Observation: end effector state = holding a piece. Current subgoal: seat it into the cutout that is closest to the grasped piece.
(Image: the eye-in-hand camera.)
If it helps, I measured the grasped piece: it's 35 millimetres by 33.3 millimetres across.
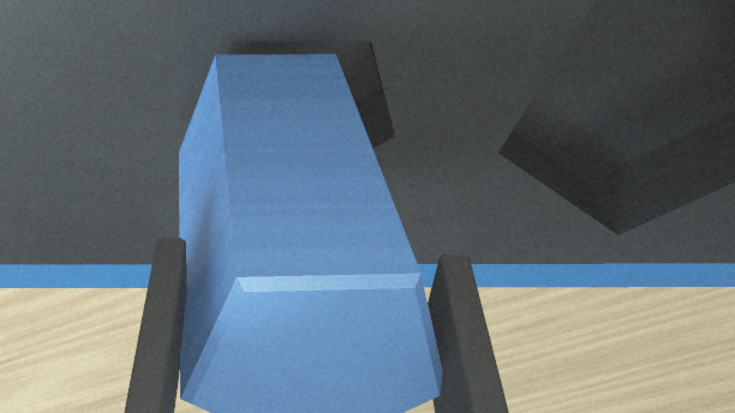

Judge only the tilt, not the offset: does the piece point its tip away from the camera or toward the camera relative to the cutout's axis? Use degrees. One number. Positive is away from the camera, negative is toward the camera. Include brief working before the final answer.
If it were straight, the piece would be seen about 33° from end-on
It's seen about 31° from end-on
Its tail end leans 33 - 31 = 2° toward the camera, so its tip points away from the camera
So: 2
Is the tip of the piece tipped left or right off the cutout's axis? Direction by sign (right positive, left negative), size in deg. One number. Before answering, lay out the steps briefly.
Tip at (271, 122)
50 mm back along its center line: (308, 309)
If it were straight, that would be at (285, 321)
The difference has a component of 23.3 px right
At about 7.3 px/mm, that's 23.3 / 7.3 = 3.2 mm
Its tail end leans asin(3.2 / 50) = 4° that way, so its tip points left
So: -4
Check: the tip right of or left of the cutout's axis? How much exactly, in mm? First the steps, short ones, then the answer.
Tip at (271, 122), cutout at (306, 111)
Gap along the axis ≈ 3.5 mm
Pushed straight in, it lands at (270, 112)
Its miss has a component of 36.3 px left
Scale that way ≈ 5.19 px/mm
Offset = 36.3 / 5.19 = 7.0 mm
So: Left, 7.0 mm
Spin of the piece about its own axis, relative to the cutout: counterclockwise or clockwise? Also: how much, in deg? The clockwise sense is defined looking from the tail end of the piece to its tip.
Clockwise, 2 degrees
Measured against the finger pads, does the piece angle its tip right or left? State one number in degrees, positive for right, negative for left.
-6
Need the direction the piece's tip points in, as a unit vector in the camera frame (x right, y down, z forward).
[-0.06, -0.54, 0.84]
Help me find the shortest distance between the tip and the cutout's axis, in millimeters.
7.0 mm
